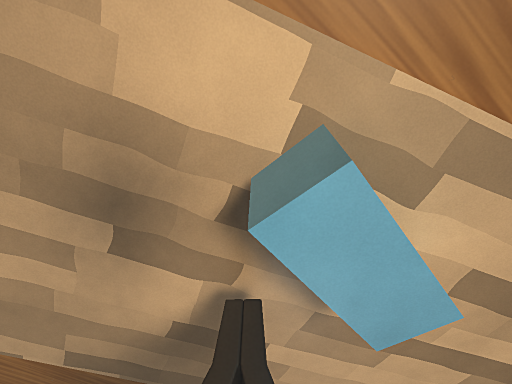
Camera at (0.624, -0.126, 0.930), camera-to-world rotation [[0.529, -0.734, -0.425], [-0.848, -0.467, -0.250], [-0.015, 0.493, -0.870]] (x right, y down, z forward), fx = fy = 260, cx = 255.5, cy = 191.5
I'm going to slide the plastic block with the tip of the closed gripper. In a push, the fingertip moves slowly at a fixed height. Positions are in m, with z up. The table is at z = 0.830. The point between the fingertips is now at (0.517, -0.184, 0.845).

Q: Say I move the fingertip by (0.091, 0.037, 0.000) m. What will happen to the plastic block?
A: It slides, and turns clockwise by about 30° (seen from above).
